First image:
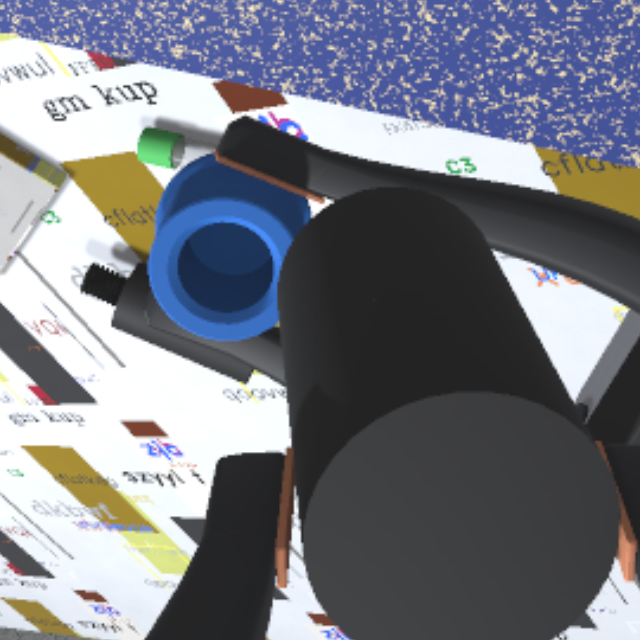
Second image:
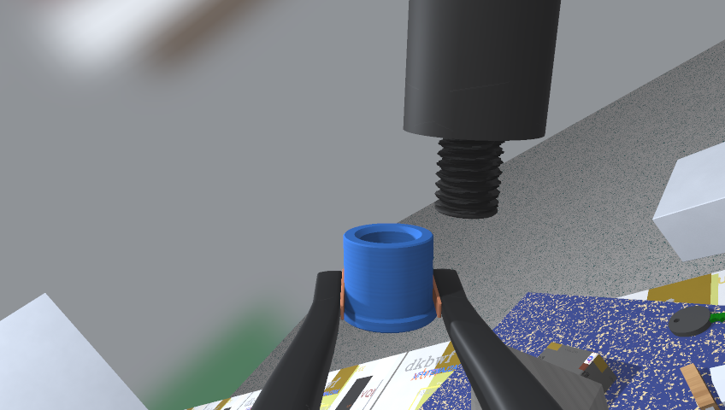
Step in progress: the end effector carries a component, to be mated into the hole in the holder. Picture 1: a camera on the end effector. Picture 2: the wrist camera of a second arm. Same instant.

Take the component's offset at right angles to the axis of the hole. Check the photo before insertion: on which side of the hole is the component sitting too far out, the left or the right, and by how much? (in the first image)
The right, 24.3 mm
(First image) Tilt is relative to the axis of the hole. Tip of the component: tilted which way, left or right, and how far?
4° to the left
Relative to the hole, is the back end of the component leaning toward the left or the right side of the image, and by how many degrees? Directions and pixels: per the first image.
Toward the right side, 4 degrees
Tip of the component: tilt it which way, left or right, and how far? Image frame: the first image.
4° to the right
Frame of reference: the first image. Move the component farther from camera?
Yes
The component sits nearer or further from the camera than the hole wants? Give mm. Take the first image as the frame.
Nearer, 10.0 mm.
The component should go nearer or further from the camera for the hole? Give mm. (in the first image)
Further, 10.0 mm.
